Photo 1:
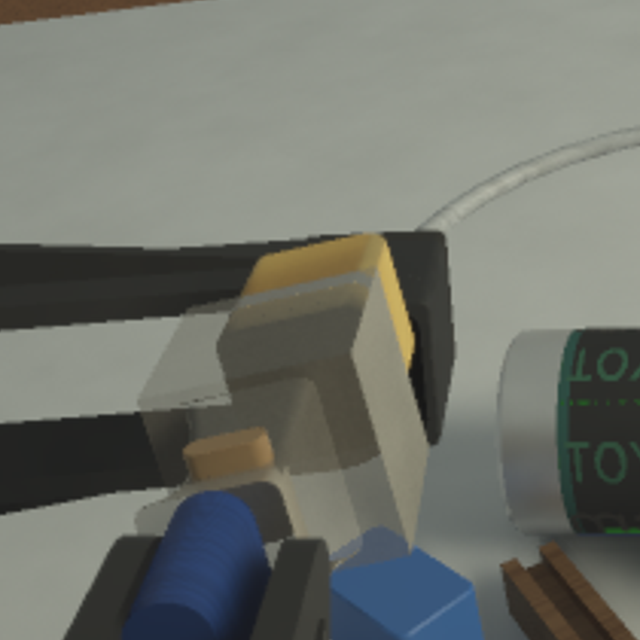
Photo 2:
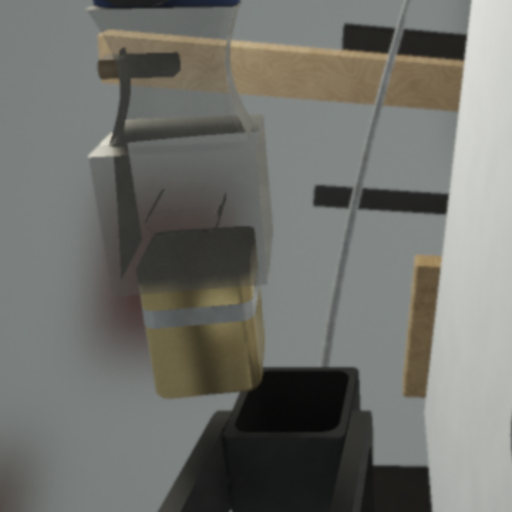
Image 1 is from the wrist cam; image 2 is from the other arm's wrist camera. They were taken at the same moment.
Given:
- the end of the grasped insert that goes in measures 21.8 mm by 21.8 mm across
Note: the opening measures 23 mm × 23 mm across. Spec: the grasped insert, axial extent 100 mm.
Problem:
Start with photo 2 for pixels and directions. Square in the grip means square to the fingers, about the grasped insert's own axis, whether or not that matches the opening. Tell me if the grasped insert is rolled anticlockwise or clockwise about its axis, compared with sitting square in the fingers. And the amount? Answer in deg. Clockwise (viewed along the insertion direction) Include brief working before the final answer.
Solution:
Across its leading end, its midline runs from [165, 372] to [261, 363]
Square in the fingers, that would run from [169, 366] to [259, 369]
So it's rolled about 14° anticlockwise
=> 14 degrees anticlockwise
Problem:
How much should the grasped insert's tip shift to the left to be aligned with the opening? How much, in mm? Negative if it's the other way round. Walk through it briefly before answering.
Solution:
Leading end at [214, 368], opening at [294, 399]
Gap along the axis ≈ 8.7 mm
Pushed straight in, it lands at [218, 400]
Its miss has a component of 76.1 px to the left
Scale that way ≈ 4.55 px/mm
Offset = 76.1 / 4.55 = 16.7 mm
=> -16.7
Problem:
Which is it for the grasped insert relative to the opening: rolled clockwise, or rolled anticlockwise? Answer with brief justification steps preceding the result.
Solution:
Across its leading end, its midline runs from [165, 372] to [261, 363]
Matched to the opening, that would run from [168, 368] to [260, 367]
So it's rolled about 10° anticlockwise
=> Anticlockwise
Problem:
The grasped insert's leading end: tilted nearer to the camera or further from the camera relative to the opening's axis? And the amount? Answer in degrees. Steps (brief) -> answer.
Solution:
If it were straight, the grasped insert would be seen about 58° from end-on
It's seen about 58° from end-on
Its rear end leans 58 - 58 = 0°
=> 0 degrees
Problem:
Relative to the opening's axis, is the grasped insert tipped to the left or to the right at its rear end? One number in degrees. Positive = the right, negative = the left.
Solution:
0
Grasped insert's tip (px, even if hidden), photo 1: [335, 303]
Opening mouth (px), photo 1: [355, 378]
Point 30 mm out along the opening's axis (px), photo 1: [327, 469]
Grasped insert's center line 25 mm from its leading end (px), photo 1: [311, 374]
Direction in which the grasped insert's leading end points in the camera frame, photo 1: [0.00, -0.25, 0.97]
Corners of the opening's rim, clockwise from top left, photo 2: [256, 370], [350, 370], [338, 432], [230, 432]
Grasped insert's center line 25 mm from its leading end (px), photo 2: [201, 266]
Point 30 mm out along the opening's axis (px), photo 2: [284, 282]
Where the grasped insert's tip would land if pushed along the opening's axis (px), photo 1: [343, 282]
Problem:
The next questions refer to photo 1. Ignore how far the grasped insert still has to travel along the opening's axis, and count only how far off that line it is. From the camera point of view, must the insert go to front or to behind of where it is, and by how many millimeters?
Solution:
To behind, 15.9 mm
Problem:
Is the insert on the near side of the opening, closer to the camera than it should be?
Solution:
Yes
